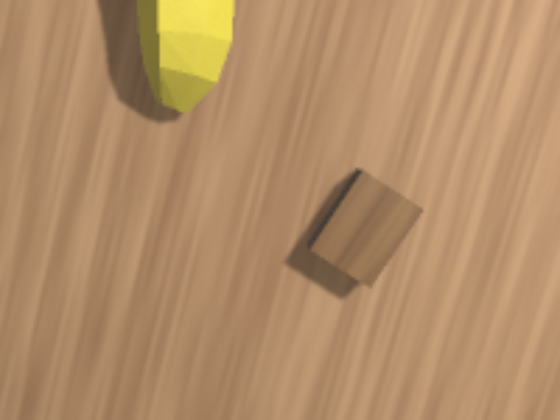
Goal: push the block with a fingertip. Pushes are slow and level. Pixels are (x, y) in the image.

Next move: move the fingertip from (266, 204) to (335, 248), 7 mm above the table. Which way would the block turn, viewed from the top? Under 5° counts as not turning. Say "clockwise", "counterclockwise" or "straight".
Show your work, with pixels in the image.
In the image, it goes mostly right.
The center of mass is at (363, 227).
The push's line passes below the center of mass.
Pushing right, below the center of mass, turns it counterclockwise.
Answer: counterclockwise
